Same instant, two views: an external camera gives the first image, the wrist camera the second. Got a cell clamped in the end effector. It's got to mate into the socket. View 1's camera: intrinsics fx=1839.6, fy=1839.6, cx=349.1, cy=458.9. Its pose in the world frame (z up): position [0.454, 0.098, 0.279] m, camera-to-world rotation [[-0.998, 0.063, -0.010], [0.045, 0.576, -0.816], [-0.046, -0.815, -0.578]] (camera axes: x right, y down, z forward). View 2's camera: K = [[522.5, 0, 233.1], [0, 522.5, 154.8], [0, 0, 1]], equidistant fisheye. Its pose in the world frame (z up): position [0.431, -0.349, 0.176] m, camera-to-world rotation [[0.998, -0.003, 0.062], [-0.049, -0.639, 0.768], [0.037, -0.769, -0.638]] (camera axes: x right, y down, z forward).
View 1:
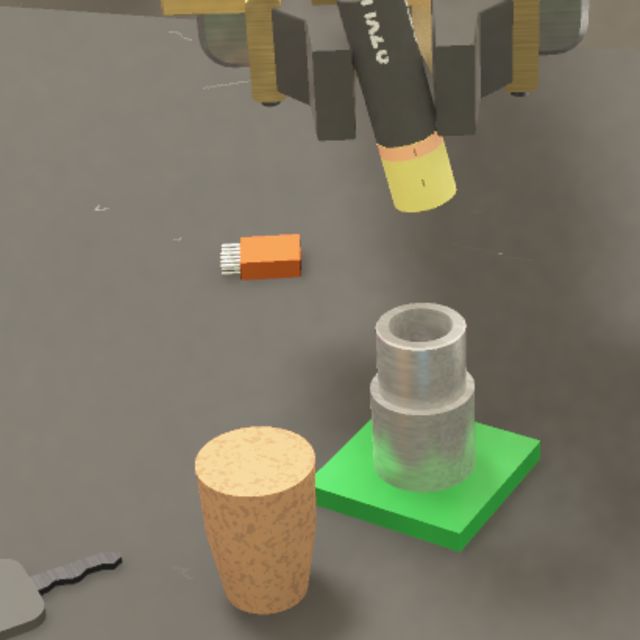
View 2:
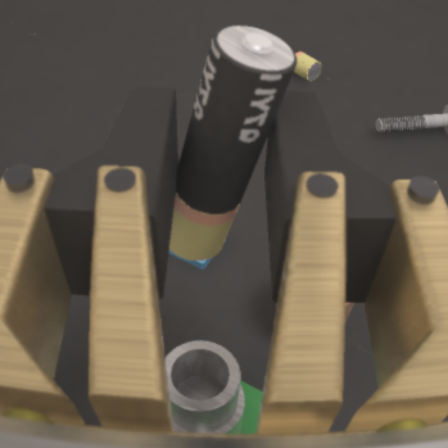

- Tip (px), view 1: (425, 198)
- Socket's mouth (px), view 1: (420, 325)
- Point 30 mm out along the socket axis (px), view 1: (417, 214)
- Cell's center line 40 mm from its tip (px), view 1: (379, 31)
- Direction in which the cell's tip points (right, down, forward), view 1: [0.27, 0.81, 0.52]
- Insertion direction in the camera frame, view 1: [0.05, 0.82, 0.58]
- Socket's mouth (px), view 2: (200, 374)
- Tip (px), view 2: (192, 235)
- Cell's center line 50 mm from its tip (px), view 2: (256, 46)
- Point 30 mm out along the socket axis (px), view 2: (198, 315)
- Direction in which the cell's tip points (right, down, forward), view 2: [-0.26, 0.71, 0.65]
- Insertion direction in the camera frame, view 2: [-0.04, 0.77, 0.64]
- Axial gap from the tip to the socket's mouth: 41.4 mm
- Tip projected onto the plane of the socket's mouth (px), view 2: (195, 331)
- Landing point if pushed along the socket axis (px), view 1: (429, 354)

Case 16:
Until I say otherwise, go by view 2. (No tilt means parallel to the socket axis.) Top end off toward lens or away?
toward

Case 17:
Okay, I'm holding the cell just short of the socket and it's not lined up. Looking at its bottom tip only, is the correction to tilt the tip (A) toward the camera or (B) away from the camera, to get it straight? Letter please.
A

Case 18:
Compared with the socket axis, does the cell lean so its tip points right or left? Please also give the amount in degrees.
Left, 13°

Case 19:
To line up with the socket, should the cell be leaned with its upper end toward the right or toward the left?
Its upper end should be leaned toward the left.

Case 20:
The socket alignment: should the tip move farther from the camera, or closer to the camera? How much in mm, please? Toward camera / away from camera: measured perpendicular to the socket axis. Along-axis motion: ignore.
Closer, 13.9 mm

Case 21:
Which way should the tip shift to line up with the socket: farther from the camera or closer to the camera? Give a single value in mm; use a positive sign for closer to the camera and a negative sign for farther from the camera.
13.9

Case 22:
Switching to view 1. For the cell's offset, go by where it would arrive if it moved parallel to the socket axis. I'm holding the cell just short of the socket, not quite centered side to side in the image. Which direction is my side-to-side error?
Rightward.

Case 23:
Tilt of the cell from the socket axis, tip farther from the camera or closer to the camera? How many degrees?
Closer, 3°

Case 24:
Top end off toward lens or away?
away
